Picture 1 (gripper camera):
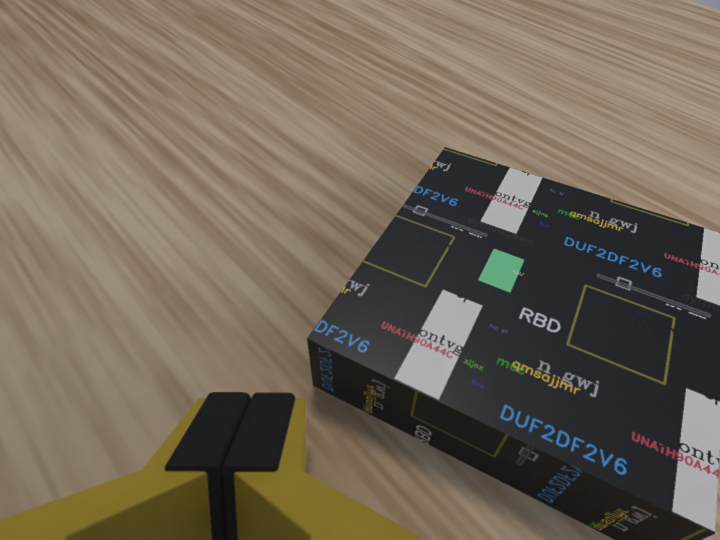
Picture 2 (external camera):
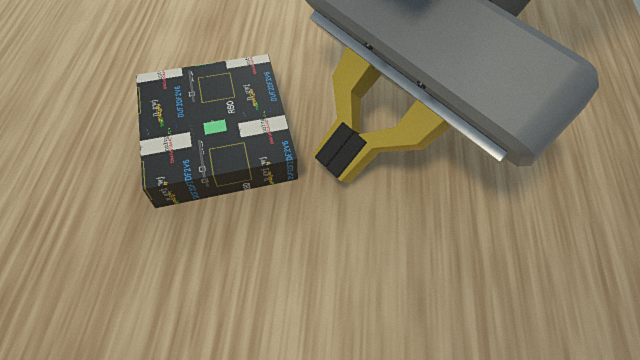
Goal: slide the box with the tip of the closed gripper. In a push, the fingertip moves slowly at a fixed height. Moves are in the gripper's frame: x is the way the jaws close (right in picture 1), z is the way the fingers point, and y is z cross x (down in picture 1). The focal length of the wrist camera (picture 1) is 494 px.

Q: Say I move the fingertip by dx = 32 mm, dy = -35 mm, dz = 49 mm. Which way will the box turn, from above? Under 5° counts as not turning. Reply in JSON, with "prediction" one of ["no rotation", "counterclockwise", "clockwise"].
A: {"prediction": "clockwise"}

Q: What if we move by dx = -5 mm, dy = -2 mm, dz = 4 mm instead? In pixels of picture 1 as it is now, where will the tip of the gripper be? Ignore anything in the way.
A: (235, 412)
